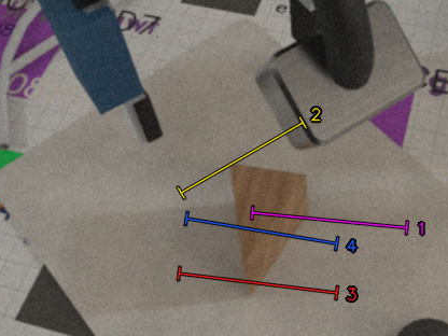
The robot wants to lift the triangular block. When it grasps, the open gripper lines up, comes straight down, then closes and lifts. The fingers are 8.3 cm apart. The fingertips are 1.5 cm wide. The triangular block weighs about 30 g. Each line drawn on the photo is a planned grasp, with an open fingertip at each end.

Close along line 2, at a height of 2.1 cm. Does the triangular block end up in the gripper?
No.
